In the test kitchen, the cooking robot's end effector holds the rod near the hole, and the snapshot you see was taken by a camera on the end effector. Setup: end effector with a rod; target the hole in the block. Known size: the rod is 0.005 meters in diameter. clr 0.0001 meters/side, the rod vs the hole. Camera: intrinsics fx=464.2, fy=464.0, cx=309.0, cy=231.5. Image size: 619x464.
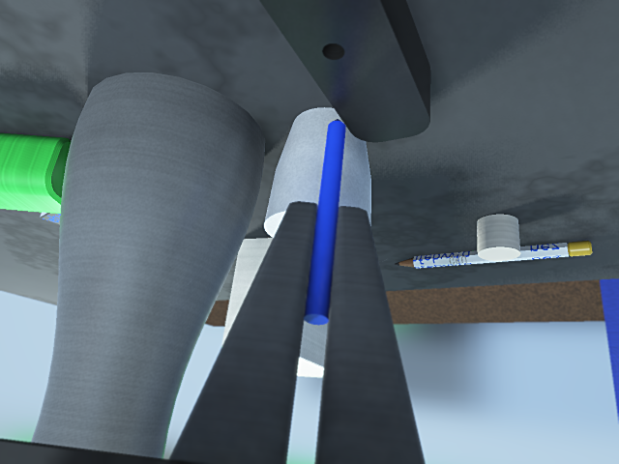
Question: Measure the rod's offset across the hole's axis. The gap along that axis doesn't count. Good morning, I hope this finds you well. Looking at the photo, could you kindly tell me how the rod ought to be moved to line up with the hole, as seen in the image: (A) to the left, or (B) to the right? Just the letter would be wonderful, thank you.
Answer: A

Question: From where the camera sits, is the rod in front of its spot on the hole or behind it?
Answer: behind

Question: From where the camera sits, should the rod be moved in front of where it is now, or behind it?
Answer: in front

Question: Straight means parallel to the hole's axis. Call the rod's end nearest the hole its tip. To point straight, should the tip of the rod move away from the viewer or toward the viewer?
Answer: toward
